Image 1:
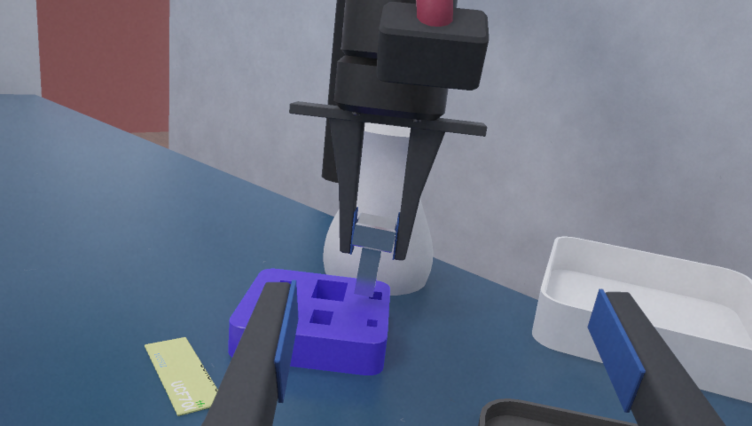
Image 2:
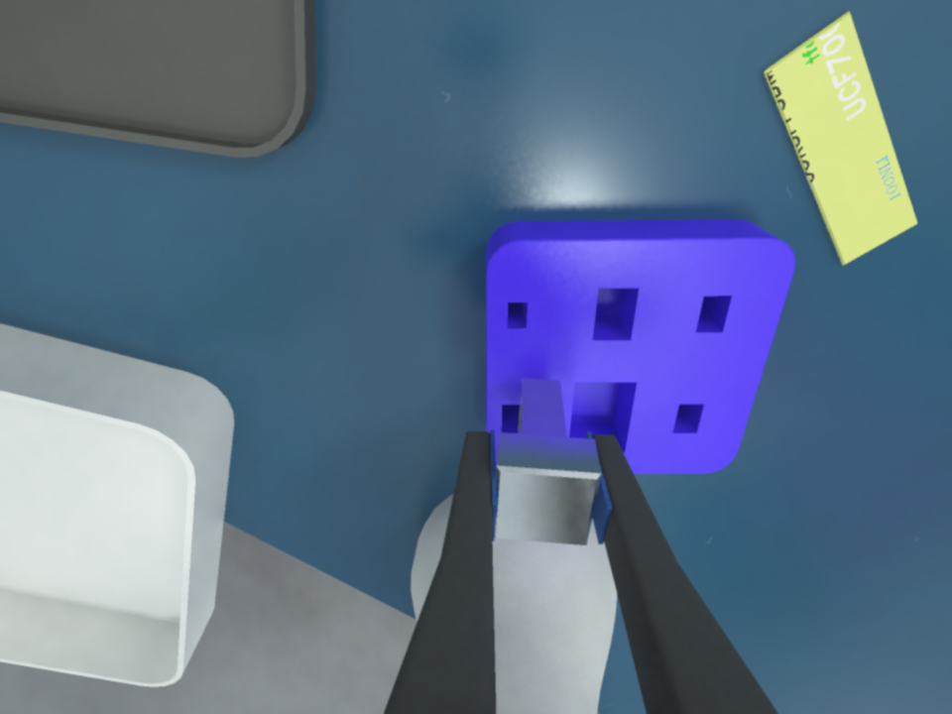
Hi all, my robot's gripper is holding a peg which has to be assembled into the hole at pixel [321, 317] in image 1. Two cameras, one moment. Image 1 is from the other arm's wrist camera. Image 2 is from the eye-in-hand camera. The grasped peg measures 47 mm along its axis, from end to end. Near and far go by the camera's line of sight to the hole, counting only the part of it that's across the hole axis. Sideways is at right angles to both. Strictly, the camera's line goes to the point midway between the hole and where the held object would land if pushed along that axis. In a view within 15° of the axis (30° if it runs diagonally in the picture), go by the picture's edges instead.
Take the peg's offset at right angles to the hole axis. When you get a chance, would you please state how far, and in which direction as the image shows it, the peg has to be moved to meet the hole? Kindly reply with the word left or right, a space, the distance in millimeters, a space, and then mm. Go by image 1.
left 25 mm

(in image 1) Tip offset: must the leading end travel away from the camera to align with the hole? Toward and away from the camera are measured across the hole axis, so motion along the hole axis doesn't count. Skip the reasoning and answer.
No

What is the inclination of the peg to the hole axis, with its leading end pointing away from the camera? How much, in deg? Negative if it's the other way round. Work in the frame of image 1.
0
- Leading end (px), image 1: (364, 290)
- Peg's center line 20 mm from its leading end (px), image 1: (370, 261)
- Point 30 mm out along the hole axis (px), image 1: (325, 270)
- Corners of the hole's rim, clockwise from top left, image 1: (313, 309), (333, 311), (330, 325), (309, 322)
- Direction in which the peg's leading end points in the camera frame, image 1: [-0.17, 0.94, 0.28]
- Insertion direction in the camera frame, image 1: [-0.11, 0.95, 0.28]
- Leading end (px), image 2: (538, 402)
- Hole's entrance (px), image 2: (615, 315)
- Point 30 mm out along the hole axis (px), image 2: (640, 363)
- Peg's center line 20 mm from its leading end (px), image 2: (540, 441)
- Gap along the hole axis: 9 mm
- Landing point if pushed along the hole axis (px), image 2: (536, 387)
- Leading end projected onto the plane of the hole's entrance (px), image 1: (363, 302)

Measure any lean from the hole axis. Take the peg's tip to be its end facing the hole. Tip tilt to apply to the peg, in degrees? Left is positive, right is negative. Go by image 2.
+4°

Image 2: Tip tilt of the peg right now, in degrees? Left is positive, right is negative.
-4°
